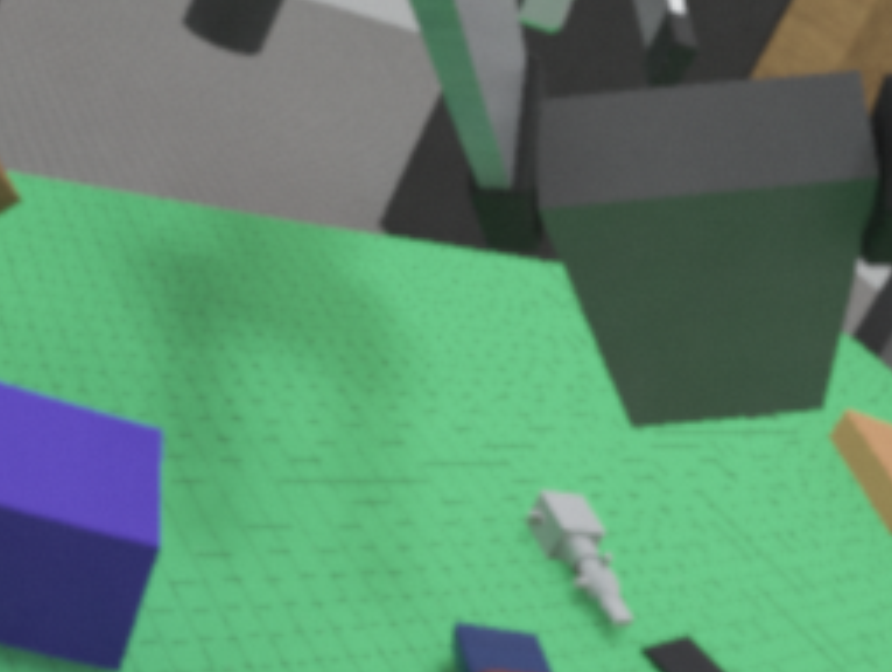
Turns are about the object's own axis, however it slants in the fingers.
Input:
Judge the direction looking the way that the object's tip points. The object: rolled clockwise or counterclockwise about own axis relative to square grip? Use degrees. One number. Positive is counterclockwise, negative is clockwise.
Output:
7
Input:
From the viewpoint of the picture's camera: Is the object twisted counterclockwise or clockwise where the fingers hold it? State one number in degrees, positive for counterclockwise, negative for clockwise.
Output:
7
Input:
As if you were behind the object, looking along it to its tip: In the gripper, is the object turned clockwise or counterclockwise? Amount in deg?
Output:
counterclockwise, 7°
